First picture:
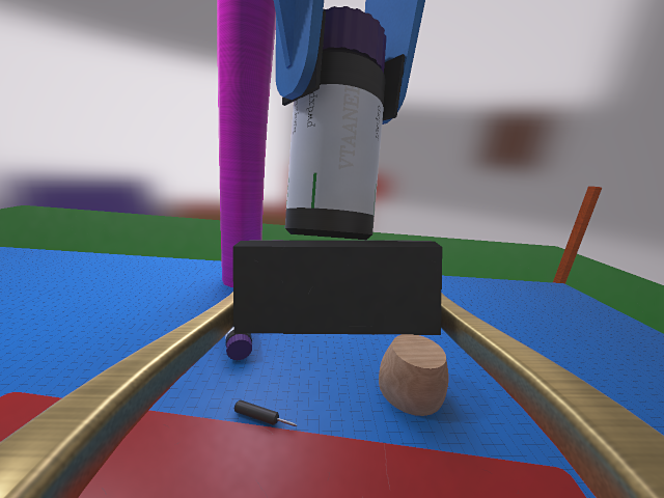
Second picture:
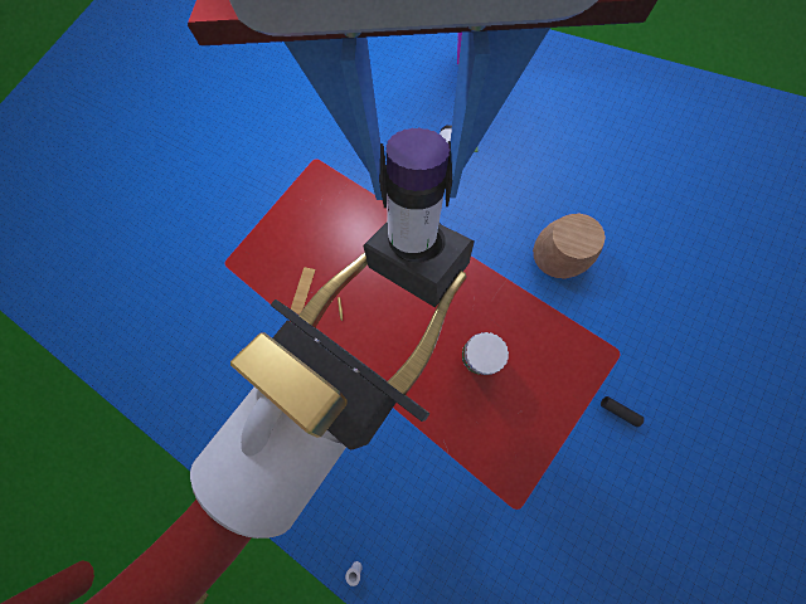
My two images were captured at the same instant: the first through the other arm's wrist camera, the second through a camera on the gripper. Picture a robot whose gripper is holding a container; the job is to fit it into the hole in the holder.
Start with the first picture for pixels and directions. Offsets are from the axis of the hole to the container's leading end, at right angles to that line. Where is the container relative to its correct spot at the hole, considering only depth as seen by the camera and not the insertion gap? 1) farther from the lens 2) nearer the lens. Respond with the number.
2
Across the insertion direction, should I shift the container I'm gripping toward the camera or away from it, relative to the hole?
I should shift it away from the camera.
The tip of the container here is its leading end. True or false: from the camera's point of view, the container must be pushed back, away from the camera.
True
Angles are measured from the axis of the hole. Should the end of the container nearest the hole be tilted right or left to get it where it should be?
right
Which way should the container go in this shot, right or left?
It should go right.
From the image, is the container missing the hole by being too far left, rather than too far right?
Yes
